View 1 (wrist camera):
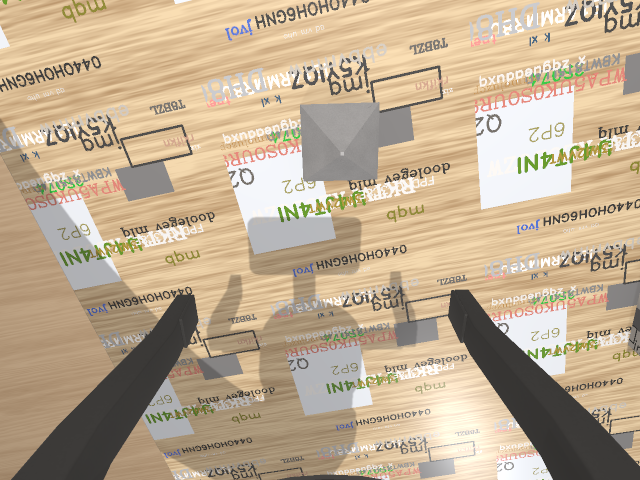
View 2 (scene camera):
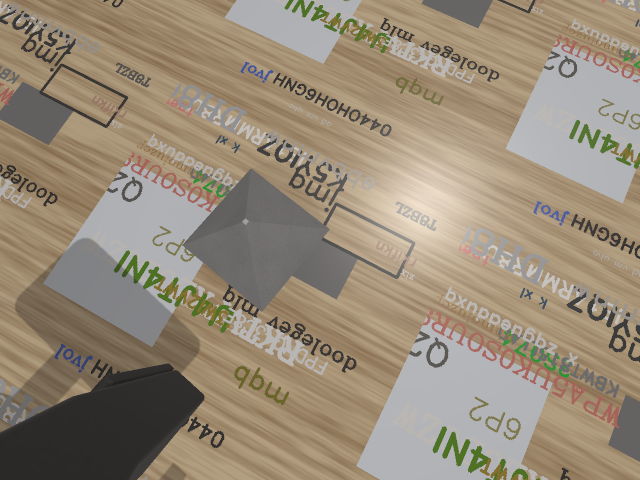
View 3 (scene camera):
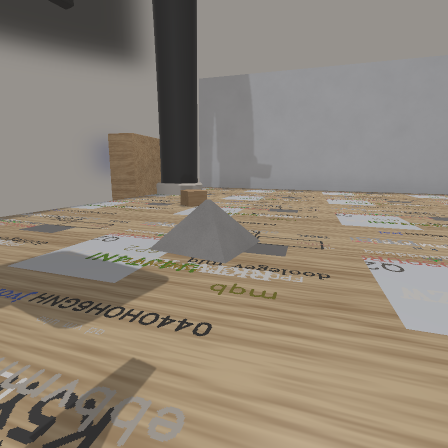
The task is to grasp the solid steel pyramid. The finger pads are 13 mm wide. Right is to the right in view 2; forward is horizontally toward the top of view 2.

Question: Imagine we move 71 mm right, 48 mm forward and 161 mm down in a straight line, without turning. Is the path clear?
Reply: No
